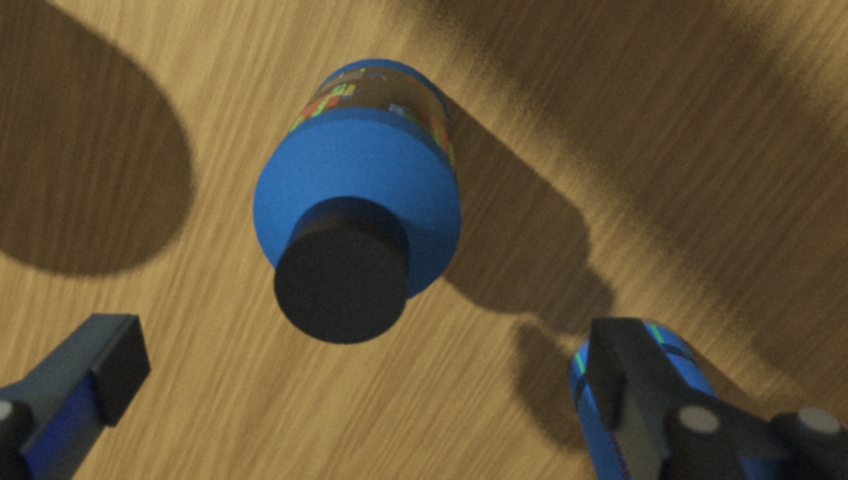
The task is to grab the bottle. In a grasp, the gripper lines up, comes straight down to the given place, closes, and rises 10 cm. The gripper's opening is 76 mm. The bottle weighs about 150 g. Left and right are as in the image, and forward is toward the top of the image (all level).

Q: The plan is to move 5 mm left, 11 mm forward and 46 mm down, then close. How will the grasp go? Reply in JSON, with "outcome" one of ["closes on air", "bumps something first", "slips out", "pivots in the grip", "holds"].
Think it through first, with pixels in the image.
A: Open fingertips: (194, 182) and (524, 185)
Their height above the table: 90 mm
Way in: clear.
The fingers overlap it by 23 mm from their tips.
They meet a corner or a slope.
That's too steep for friction to hold.
Answer: {"outcome": "slips out"}
